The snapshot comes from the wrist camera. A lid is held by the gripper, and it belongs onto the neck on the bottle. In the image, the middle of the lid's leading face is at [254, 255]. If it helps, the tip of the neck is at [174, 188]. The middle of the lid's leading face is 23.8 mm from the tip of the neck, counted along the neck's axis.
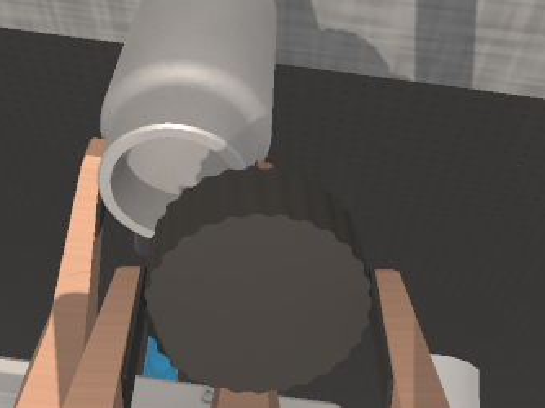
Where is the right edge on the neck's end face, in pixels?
[249, 198]
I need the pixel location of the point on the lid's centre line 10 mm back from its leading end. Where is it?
[257, 294]
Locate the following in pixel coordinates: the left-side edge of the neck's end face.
[99, 178]
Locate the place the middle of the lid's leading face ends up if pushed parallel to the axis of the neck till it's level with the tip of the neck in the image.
[259, 168]
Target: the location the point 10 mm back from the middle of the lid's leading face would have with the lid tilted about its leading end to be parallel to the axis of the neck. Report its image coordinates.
[251, 299]
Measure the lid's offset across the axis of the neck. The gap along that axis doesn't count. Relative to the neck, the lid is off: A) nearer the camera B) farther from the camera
A
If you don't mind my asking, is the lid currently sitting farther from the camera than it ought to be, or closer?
closer
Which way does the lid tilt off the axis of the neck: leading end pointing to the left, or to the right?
left
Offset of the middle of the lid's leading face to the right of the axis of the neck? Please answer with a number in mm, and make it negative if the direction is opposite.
17.7
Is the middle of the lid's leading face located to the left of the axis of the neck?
no
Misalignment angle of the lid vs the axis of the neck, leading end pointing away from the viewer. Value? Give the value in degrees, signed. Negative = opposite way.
7
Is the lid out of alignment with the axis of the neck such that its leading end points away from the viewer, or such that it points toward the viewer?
away
